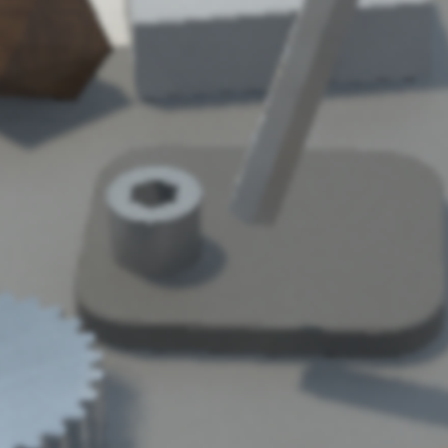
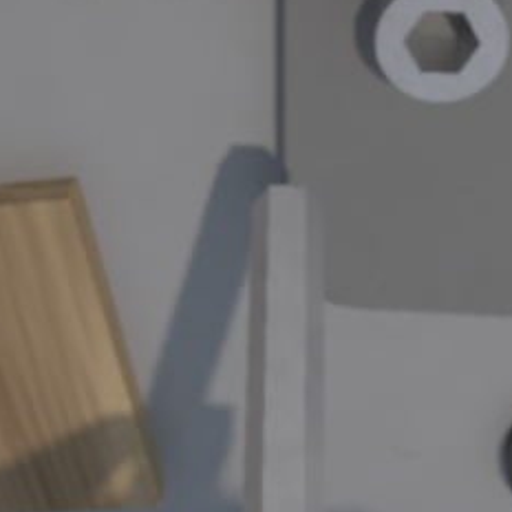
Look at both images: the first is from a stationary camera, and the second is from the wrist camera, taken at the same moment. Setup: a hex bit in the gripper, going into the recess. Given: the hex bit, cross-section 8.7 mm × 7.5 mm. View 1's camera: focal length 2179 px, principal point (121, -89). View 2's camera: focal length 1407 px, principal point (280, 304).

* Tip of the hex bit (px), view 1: (251, 214)
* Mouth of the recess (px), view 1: (153, 193)
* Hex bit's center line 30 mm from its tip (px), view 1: (310, 54)
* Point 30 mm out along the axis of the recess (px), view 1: (145, 40)
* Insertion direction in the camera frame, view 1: [0.05, 0.89, 0.46]
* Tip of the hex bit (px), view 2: (287, 202)
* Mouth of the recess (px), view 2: (441, 42)
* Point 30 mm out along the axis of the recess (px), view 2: (443, 171)
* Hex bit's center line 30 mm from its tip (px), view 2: (284, 413)
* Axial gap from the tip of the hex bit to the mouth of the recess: 9 mm
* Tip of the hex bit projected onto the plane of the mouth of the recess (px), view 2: (293, 165)
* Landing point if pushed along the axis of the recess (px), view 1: (252, 259)
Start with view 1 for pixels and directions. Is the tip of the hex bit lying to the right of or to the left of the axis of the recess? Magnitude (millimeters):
Right, 16 mm
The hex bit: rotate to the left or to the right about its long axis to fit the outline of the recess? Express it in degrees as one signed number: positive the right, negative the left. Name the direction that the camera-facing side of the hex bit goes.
1
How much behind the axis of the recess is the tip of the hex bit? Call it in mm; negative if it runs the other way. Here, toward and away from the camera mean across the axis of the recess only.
-20
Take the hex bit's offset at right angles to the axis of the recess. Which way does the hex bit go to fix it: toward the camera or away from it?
Away from the camera, 20 mm.
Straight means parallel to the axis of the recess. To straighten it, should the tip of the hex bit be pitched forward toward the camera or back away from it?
The tip should be pitched back away from the camera.
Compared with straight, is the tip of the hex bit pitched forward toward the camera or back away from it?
The tip is pitched forward toward the camera.
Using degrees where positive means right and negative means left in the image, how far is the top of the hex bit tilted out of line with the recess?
19°
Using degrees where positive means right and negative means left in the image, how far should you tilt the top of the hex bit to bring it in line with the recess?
-19°
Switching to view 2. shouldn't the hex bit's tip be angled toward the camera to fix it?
no
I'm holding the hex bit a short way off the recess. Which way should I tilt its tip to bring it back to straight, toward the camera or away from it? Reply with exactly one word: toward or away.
away
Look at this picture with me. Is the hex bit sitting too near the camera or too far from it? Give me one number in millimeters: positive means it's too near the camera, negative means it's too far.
-18 mm
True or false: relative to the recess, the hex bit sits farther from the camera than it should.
True
